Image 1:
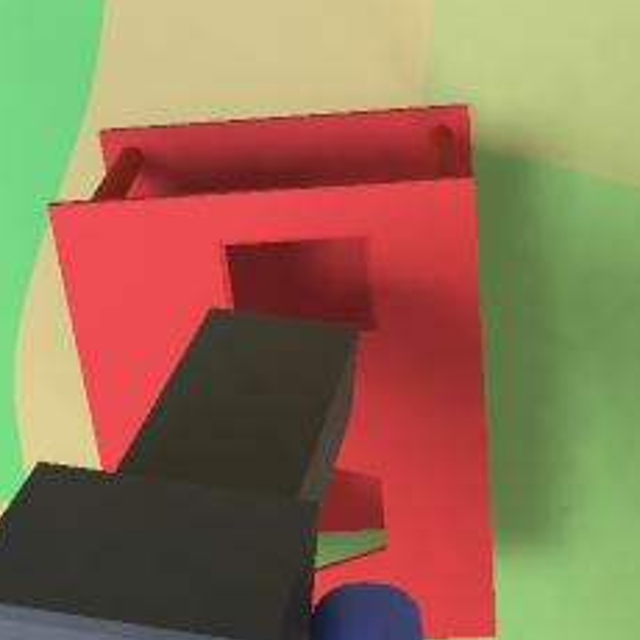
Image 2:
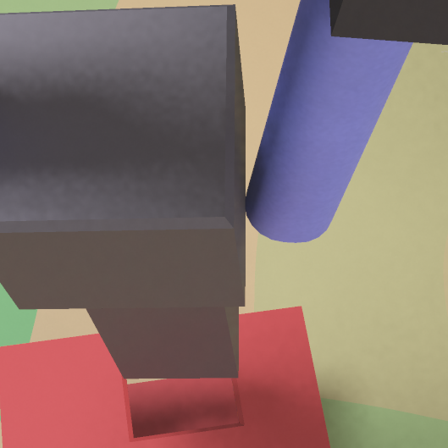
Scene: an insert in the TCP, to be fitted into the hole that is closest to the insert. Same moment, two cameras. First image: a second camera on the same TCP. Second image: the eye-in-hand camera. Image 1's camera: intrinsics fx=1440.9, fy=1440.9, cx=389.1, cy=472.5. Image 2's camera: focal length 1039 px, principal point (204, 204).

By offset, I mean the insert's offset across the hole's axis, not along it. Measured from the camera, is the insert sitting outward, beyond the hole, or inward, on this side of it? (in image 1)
Inward
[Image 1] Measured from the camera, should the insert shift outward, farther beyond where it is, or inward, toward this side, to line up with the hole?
Outward
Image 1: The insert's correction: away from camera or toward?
Away from the camera.
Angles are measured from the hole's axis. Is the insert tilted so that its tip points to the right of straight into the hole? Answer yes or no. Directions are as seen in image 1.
yes
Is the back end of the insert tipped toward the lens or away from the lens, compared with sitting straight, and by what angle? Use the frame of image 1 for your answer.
Away from the lens, 2°
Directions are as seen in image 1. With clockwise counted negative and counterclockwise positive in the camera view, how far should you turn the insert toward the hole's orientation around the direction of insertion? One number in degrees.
+10°
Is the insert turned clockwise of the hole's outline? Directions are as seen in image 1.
Yes.
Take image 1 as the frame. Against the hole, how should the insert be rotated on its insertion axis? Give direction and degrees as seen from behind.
Anticlockwise 10°
